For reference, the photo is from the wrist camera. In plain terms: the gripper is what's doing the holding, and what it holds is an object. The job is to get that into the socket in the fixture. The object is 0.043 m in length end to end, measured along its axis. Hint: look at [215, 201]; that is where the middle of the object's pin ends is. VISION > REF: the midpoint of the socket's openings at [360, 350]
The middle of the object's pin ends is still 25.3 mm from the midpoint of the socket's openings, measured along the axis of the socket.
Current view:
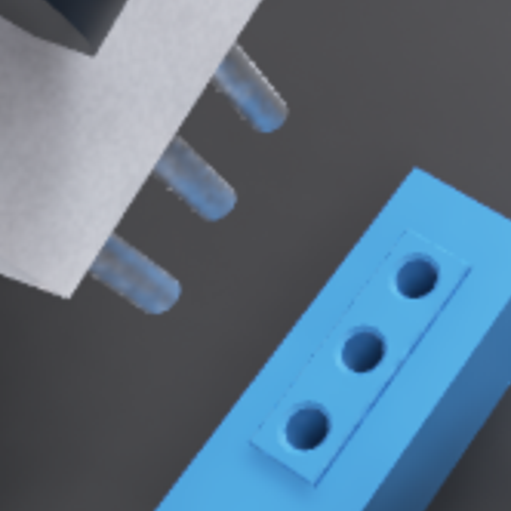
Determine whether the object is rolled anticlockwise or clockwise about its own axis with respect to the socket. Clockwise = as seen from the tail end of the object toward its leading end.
Anticlockwise
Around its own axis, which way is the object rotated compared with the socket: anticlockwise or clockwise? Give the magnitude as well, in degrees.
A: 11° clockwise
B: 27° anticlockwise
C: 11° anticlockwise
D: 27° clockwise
C
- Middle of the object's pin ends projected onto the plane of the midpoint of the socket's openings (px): [305, 281]
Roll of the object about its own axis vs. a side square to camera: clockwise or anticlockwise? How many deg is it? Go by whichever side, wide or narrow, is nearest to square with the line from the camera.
Anticlockwise, 21°
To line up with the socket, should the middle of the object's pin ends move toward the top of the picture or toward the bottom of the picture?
Down
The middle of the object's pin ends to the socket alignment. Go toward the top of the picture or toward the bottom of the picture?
Down
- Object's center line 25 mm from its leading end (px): [72, 68]
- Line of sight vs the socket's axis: 27°
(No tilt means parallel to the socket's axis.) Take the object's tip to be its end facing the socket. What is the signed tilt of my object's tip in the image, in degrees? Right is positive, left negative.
3°
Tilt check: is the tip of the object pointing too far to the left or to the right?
right
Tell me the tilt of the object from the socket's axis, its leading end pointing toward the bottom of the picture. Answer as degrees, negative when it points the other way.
+4
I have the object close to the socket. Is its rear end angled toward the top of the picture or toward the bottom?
Top
